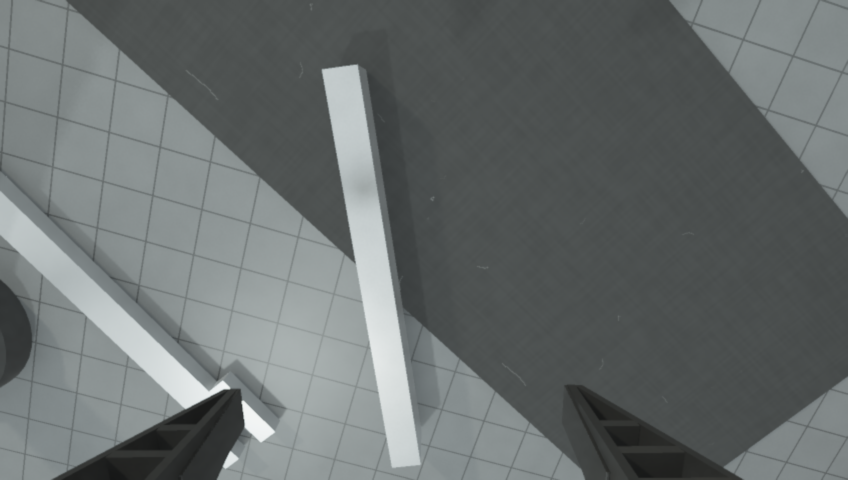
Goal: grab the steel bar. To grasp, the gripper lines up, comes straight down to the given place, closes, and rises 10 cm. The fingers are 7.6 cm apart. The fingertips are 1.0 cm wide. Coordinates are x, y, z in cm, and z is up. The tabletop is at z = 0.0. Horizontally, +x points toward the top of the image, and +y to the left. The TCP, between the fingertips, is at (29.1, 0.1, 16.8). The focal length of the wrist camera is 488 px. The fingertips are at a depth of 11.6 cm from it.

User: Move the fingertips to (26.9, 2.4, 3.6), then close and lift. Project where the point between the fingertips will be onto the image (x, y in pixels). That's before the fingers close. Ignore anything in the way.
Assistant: (372, 292)

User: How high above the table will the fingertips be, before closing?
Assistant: 3.6 cm

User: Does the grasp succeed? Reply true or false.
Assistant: false
